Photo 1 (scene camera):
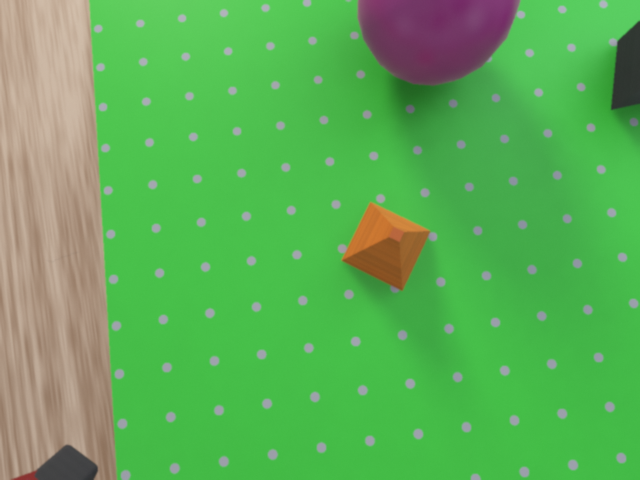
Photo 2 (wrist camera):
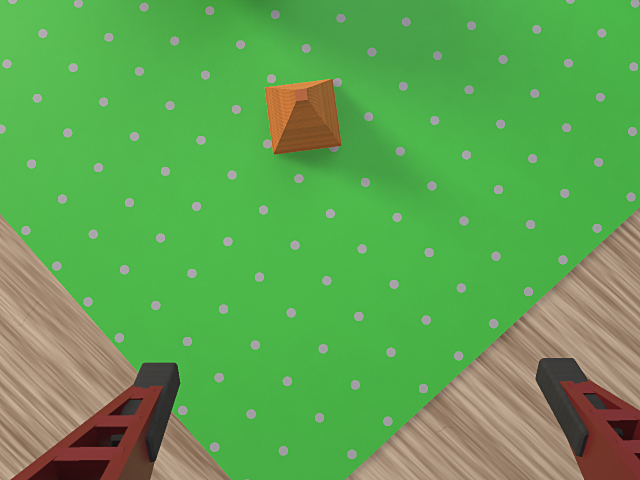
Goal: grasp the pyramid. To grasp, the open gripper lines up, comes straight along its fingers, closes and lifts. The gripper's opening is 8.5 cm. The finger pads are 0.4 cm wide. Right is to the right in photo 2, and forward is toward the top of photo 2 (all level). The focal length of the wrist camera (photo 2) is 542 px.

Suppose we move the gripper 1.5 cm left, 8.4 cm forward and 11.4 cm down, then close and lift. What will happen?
It slips out of the fingers as they lift.

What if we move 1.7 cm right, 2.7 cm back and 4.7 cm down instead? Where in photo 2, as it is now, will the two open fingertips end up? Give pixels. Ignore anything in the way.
[266, 431] and [531, 427]

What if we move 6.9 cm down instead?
[227, 337] and [459, 334]

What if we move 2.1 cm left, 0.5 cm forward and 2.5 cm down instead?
[126, 339] and [425, 336]

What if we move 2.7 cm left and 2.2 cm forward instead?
[67, 279] and [422, 276]

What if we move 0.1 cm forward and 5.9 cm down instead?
[222, 339] and [467, 337]

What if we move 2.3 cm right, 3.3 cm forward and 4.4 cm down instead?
[288, 244] and [550, 242]

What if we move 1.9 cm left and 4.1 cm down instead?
[152, 348] and [422, 345]
